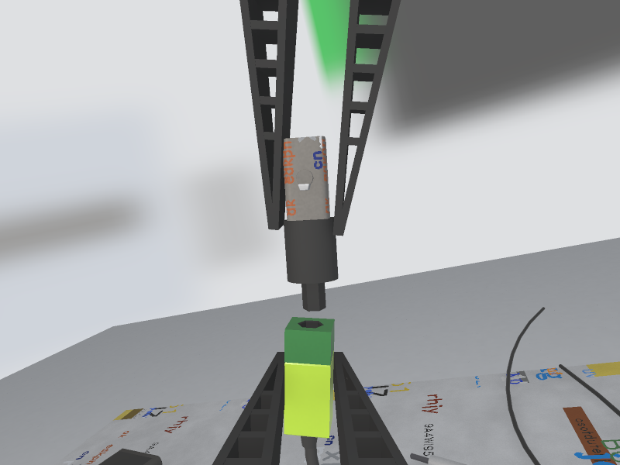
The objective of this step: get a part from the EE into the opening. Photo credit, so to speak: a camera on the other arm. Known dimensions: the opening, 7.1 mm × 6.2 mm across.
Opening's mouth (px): [310, 324]
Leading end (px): [314, 308]
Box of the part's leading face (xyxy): [303, 305, 325, 311]
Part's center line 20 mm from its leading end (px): [310, 240]
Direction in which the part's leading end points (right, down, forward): [0.06, 0.99, 0.09]
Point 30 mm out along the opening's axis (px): [311, 223]
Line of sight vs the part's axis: 75°
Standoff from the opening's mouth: 5.2 mm
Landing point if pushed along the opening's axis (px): [314, 325]
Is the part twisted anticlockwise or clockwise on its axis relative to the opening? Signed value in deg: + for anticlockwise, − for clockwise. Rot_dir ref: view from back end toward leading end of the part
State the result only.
3
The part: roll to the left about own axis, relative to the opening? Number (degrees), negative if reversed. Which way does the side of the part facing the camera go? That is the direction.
-3
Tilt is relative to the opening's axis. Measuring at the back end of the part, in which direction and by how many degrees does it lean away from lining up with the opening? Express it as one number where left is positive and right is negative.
+4°
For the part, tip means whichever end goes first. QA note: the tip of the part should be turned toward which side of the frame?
Left
